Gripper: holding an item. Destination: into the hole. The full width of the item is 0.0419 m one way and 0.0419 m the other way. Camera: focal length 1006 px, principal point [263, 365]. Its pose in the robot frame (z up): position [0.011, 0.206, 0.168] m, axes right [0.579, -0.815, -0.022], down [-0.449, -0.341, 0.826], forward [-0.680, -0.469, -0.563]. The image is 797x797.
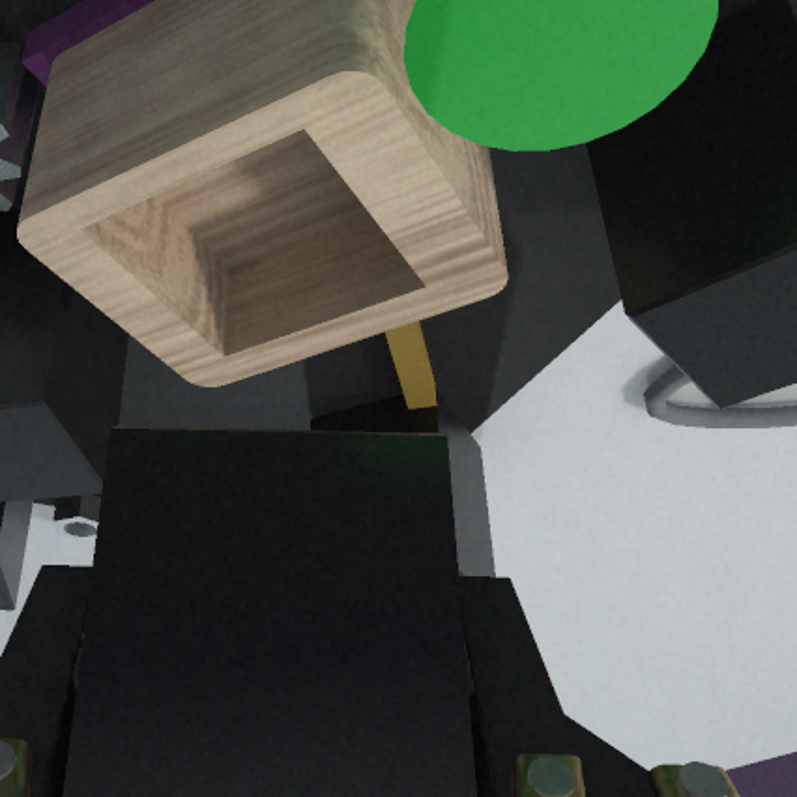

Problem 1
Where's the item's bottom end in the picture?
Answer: [276, 499]
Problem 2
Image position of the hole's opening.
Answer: [258, 259]
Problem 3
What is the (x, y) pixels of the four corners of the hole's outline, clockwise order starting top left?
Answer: [79, 229], [304, 128], [426, 286], [224, 357]
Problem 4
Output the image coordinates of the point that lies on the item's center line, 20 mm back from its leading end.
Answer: [273, 638]
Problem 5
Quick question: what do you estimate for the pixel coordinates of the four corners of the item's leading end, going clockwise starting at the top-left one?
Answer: [117, 425], [439, 433], [402, 558], [148, 551]
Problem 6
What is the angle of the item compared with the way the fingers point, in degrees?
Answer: 26.0 degrees
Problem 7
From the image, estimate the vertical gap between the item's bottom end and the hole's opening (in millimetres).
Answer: 50.9 mm
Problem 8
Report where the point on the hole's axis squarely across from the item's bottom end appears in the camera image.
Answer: [250, 522]
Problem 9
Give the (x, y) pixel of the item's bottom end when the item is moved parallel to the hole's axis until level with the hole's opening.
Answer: [280, 230]
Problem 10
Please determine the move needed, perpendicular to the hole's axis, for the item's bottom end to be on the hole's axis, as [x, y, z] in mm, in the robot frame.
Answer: [-8.4, -1.2, 0.0]
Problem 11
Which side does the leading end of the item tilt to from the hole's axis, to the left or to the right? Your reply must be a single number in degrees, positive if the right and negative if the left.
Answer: +0.4
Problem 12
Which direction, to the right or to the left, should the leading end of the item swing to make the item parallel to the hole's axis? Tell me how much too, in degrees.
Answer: left, 0.4 degrees
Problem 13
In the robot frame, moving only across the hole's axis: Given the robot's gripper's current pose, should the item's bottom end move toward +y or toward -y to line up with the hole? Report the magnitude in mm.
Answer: -y, 1.2 mm
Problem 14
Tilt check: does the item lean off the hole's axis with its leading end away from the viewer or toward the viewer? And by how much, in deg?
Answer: toward, 1.0 degrees
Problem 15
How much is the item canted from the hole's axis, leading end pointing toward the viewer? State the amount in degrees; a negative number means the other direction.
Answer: +1.0
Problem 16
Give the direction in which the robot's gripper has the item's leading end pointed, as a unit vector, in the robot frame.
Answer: [0.02, 0.00, -1.00]
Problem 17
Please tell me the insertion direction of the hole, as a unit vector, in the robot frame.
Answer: [0.00, 0.00, -1.00]
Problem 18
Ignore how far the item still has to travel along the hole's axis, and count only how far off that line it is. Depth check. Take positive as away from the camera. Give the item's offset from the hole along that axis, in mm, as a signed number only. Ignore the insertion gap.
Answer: -7.6
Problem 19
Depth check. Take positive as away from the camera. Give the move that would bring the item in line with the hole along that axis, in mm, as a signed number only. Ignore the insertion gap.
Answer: +7.6
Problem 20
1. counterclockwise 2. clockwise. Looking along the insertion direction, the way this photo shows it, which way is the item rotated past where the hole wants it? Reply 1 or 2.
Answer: 2
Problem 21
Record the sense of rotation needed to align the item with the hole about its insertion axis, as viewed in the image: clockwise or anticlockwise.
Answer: anticlockwise
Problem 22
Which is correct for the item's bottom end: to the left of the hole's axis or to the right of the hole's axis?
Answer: right
